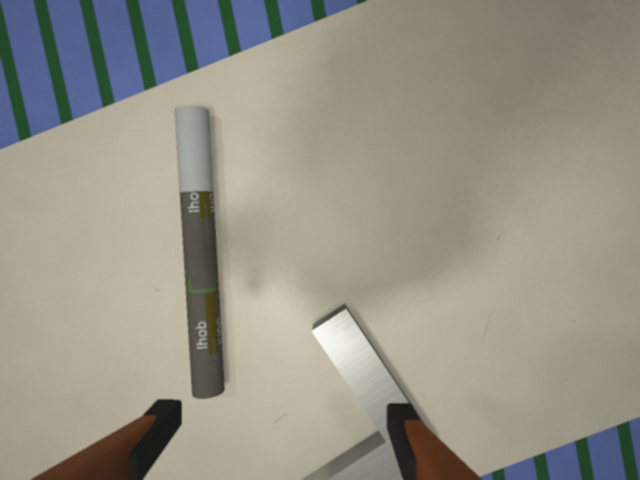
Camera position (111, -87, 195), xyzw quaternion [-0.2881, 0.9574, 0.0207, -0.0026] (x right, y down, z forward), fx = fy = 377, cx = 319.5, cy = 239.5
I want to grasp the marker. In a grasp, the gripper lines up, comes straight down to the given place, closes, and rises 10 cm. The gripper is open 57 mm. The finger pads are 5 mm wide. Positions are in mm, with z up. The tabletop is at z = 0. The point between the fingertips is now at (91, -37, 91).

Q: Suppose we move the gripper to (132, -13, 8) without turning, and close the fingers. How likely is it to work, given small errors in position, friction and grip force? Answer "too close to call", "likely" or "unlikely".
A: too close to call

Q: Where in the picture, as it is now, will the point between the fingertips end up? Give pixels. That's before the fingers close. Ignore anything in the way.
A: (206, 325)

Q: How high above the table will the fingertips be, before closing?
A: 8 mm

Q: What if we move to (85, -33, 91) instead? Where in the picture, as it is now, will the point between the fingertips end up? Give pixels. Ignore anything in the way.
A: (292, 437)

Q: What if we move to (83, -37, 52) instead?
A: (310, 373)
